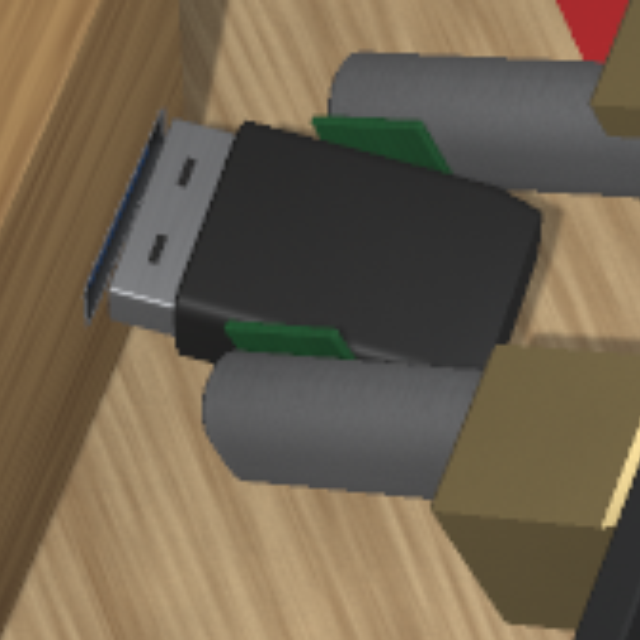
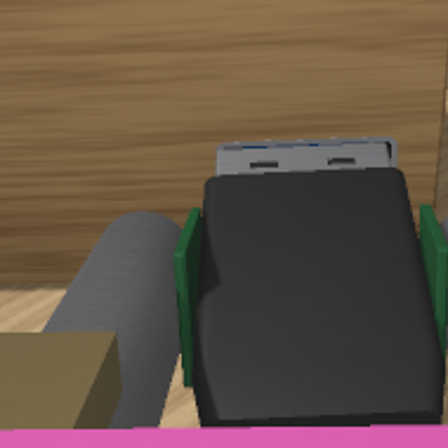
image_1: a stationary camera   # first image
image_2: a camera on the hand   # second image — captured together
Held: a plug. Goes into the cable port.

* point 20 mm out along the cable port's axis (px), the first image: x=281, y=264
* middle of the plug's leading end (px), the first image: x=141, y=218
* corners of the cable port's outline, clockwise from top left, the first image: x=161, y=111, x=163, y=146, x=88, y=321, x=85, y=289
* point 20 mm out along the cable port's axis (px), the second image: x=308, y=260
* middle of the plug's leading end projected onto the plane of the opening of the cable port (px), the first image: x=122, y=212
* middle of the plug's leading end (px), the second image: x=302, y=163
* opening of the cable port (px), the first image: x=125, y=216
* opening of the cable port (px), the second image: x=306, y=163
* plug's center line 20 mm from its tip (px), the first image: x=300, y=260
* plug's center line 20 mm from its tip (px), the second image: x=309, y=262
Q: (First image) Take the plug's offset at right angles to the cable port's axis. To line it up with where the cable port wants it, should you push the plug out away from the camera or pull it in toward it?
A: Push out
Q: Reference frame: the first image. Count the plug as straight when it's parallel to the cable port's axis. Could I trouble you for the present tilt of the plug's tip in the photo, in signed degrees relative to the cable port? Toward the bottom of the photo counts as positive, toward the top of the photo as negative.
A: +2°
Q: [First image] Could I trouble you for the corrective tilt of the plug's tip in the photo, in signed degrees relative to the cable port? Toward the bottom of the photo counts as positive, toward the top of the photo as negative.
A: -2°
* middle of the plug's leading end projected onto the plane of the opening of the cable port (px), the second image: x=302, y=153
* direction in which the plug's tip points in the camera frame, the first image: [-0.95, -0.28, 0.13]
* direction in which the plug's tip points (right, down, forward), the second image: [-0.03, -0.66, 0.75]
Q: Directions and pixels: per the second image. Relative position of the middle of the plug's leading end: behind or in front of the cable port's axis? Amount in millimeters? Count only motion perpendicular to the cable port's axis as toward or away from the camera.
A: 2.1 mm in front
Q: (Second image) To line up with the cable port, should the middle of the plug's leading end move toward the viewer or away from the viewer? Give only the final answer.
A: away
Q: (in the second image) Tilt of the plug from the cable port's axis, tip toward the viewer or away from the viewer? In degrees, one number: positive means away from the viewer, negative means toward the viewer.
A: 0
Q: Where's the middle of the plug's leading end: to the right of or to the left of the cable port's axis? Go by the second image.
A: left
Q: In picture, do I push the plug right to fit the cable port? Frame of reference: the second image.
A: Yes
